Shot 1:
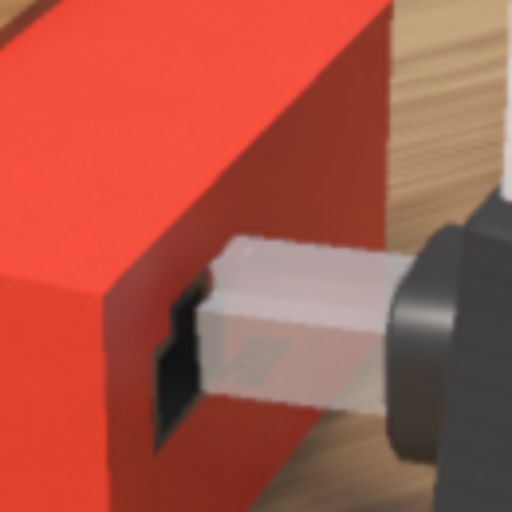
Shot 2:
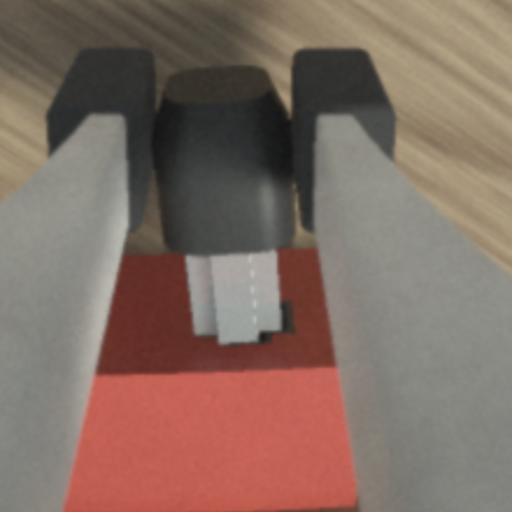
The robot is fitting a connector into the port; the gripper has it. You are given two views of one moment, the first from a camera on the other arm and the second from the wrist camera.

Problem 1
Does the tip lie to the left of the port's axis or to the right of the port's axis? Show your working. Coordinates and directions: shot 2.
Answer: Tip at (238, 319), port at (245, 318)
Gap along the axis ≈ 2.5 mm
Pushed straight in, it lands at (238, 334)
Its miss has a component of 7.1 px left
Scale that way ≈ 7.15 px/mm
Offset = 7.1 / 7.15 = 1.0 mm
Answer: left
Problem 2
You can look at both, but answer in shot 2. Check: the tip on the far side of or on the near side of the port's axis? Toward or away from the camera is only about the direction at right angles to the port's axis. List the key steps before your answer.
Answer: Shot 2: tip at (238, 319), port at (245, 318)
Shot 1: tip at (225, 317), port at (189, 363)
Let g be the gap along the axis, d the offset away from shot 2's camera, and s the offset to the right in shot 2
s ≈ -1.0 mm
In shot 2 it looks 0.0 mm out along the axis: 0.84 g + 0.54 d = 0.0
In shot 1 it looks -3.9 mm across the axis (down is positive): 0.85 d + 0.52 s = -3.9
Solving: g = 2.6 mm, d = -4.0 mm
Answer: near side
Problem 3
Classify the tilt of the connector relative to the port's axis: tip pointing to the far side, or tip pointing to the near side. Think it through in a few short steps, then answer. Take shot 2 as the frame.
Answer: If it were straight, the connector would be seen about 57° from end-on
It's seen about 54° from end-on
Its back end leans 57 - 54 = 3° to the near side, so its tip points to the far side
Answer: far side
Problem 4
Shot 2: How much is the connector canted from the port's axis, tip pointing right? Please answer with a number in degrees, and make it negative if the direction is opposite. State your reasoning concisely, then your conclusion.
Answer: Tip at (238, 319)
30 mm back along its center line: (220, 123)
If it were straight, that would be at (230, 117)
The difference has a component of 9.2 px left
At about 8.0 px/mm, that's 9.2 / 8.0 = 1.2 mm
Its back end leans asin(1.2 / 30) = 2° that way, so its tip points right
Answer: 2
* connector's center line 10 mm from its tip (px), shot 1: (353, 332)
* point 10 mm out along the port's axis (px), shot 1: (313, 388)
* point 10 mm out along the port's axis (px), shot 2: (242, 258)
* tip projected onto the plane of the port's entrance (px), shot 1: (194, 310)
